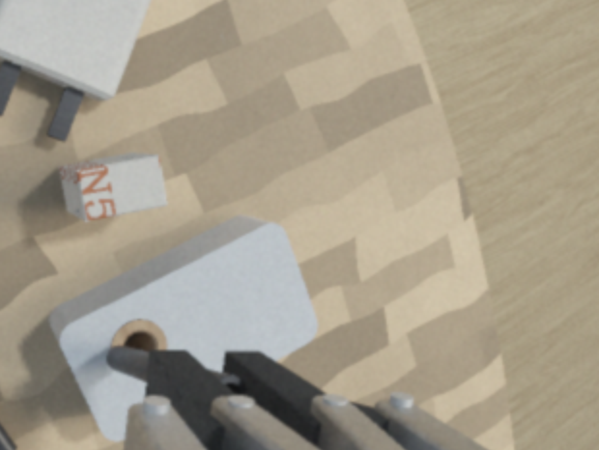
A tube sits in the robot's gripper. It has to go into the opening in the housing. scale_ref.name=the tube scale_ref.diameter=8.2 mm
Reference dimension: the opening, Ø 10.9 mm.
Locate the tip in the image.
[118, 358]

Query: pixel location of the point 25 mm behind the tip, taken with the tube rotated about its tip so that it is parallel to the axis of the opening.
[137, 383]

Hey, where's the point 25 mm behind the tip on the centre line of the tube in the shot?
[144, 366]

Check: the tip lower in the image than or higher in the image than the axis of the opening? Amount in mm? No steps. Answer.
lower, 2.0 mm

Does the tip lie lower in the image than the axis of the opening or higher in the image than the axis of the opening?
lower

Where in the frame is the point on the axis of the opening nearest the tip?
[142, 351]

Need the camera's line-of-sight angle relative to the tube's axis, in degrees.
18°

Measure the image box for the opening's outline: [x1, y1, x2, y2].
[123, 332, 156, 364]

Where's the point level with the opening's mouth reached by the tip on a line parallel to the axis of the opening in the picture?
[116, 355]

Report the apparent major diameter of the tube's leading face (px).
26 px

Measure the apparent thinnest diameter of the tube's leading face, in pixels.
24 px

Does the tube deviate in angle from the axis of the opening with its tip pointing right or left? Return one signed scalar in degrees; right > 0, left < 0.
-4

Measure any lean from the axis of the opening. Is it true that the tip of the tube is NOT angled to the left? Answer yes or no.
no

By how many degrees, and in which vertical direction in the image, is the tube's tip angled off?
11° down

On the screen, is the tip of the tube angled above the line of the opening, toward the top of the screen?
No

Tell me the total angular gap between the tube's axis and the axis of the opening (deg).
12°
